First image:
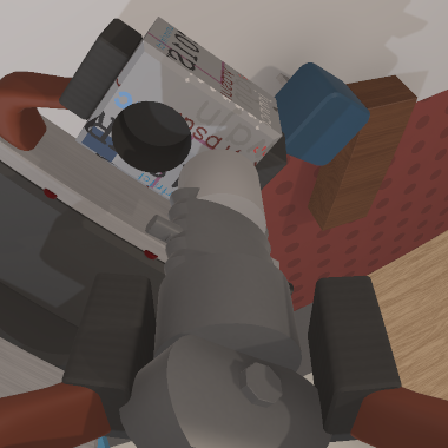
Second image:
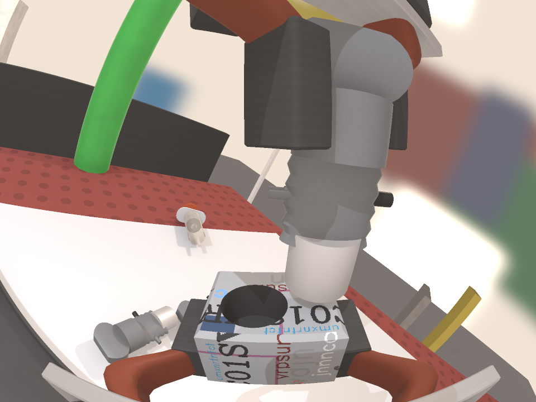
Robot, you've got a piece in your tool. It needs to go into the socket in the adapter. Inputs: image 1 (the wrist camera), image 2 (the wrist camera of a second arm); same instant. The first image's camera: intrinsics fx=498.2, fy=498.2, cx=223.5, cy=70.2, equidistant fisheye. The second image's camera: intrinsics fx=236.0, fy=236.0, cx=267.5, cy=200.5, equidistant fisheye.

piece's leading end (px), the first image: (218, 180)
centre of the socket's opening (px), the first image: (151, 138)
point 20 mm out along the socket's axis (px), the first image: (135, 185)
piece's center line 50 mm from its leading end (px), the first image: (228, 368)
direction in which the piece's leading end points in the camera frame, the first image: [-0.04, -0.41, 0.91]
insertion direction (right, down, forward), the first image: [0.02, -0.35, 0.94]
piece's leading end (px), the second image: (315, 283)
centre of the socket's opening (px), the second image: (254, 304)
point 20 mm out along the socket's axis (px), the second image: (251, 241)
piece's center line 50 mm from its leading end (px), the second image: (344, 96)
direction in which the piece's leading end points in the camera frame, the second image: [-0.08, 0.95, 0.29]
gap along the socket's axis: 5.1 mm
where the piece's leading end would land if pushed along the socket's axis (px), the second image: (314, 297)
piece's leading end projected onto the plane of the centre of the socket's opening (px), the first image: (219, 169)
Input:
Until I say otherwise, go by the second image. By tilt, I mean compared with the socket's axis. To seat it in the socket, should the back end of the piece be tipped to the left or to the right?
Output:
left
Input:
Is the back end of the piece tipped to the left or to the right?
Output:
right
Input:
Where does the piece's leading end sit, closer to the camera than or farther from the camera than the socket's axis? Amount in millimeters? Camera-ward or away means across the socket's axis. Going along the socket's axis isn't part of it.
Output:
farther, 4.2 mm
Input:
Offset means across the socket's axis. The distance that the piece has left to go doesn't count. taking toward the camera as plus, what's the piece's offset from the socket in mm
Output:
-4.2 mm
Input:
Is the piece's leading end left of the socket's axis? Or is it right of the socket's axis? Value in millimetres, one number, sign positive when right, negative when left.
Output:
17.3
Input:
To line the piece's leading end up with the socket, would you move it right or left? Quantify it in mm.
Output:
left, 17.3 mm
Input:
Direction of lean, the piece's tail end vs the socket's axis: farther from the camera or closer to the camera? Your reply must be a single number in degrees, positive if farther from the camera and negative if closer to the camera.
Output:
-1
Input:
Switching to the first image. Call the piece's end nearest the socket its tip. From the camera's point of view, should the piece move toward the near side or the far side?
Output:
Toward the near side.
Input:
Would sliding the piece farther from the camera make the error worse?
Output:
Yes
